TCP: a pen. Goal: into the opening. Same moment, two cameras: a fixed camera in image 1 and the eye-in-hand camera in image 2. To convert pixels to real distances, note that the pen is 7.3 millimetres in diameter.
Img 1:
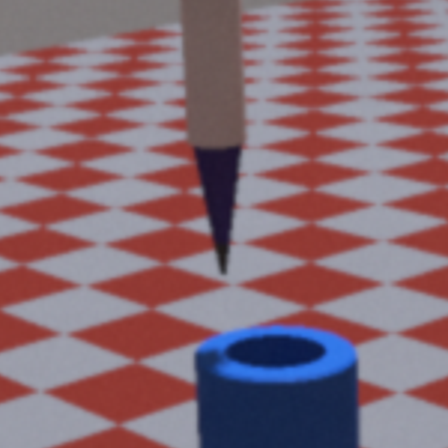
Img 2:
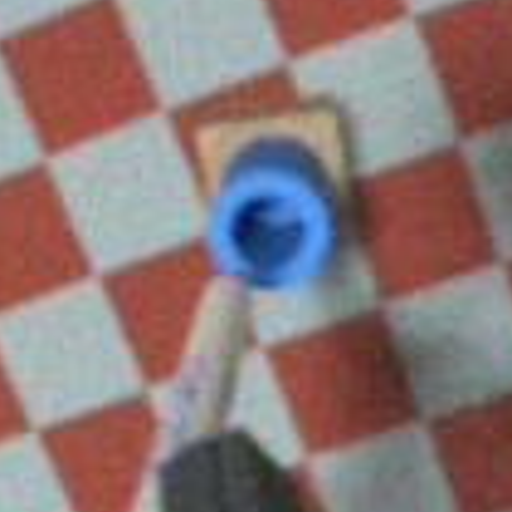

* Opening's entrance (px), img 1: [275, 351]
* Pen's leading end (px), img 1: [223, 274]
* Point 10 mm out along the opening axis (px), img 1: [272, 272]
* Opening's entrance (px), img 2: [267, 231]
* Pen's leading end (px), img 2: [235, 272]
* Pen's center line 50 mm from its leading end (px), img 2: [209, 372]
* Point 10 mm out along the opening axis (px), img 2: [264, 245]
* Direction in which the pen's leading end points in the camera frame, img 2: [0.15, -0.45, 0.88]
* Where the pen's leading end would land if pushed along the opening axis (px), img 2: [239, 258]
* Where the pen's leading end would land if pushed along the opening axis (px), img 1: [226, 344]

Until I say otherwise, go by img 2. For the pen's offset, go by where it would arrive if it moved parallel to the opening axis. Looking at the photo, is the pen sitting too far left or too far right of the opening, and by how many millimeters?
Too far left, 4.5 mm

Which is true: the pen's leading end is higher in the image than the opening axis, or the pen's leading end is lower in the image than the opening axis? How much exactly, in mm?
Lower, 4.7 mm

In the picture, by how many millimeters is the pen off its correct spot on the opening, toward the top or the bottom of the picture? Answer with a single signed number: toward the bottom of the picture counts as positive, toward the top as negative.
+4.7 mm

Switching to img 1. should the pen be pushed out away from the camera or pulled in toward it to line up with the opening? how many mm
pulled in toward the camera, 2.7 mm
